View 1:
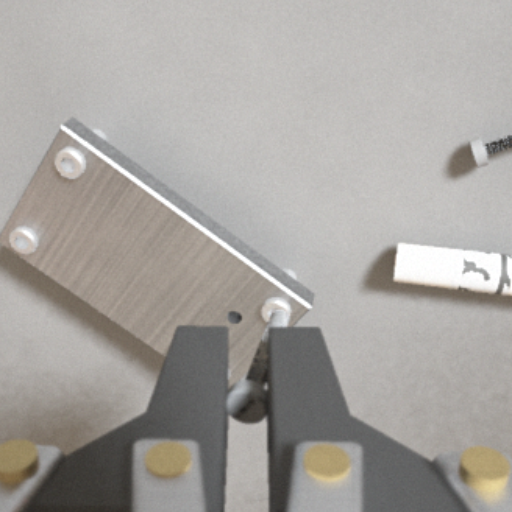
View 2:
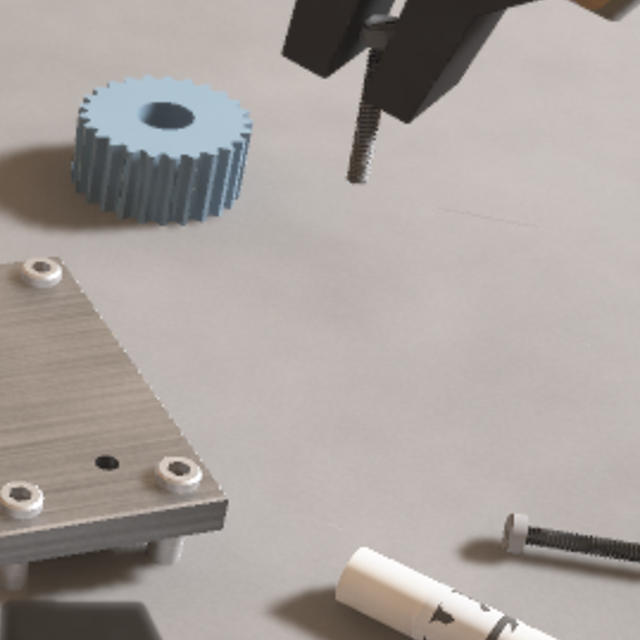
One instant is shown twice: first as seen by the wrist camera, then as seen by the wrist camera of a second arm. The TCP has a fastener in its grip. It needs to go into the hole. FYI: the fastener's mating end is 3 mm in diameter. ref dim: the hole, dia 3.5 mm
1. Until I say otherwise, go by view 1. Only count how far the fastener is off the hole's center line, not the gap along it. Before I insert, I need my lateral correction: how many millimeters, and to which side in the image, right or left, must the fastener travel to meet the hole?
7.9 mm, left
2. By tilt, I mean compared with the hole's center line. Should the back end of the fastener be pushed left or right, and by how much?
Right, 3°
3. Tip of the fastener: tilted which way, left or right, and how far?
3° to the right
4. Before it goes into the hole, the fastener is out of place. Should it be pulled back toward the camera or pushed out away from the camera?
Pushed out
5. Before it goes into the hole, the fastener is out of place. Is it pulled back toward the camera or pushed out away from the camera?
Pulled back
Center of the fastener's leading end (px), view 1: (280,316)
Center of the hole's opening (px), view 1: (234,317)
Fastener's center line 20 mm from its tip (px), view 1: (249,396)
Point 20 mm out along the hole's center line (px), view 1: (214,370)
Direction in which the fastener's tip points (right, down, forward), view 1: [0.26, -0.50, 0.83]
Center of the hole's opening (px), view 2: (107,462)
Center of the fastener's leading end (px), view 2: (357,180)
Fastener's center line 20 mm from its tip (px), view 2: (382,41)
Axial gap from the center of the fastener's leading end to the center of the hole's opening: 40.2 mm
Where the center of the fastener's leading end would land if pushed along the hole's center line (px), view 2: (301,418)
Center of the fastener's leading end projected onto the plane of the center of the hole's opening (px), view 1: (311,209)
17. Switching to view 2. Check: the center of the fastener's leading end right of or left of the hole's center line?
Right
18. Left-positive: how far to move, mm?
25.7 mm
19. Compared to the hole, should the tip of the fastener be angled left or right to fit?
Left.
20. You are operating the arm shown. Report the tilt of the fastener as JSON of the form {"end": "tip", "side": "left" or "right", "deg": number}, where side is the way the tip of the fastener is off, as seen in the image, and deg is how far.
{"end": "tip", "side": "right", "deg": 3}
